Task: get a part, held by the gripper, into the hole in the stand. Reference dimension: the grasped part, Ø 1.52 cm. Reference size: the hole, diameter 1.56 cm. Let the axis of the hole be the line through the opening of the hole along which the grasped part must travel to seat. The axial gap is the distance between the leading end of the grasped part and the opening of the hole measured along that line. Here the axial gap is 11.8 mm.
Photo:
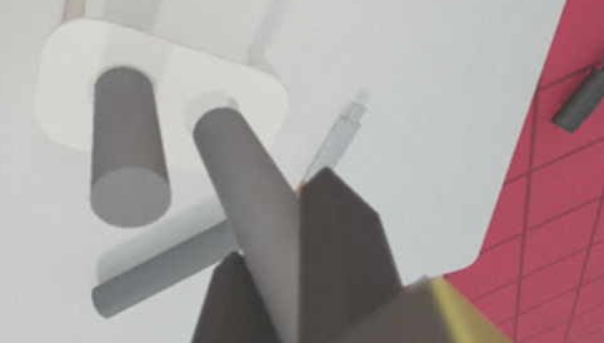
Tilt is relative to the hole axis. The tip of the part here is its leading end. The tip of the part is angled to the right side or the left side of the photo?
It is angled to the left side.
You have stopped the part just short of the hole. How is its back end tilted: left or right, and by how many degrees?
Right, 5°
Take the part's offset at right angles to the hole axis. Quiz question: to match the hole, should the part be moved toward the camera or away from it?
Away from it
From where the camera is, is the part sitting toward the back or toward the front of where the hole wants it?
front
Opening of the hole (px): x=215, y=118
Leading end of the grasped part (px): x=220, y=133
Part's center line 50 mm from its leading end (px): x=289, y=258
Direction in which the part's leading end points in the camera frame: [-0.35, -0.54, 0.76]
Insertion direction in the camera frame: [-0.29, -0.61, 0.74]
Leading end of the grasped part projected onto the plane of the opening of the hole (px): x=213, y=111
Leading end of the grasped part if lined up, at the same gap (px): x=223, y=140
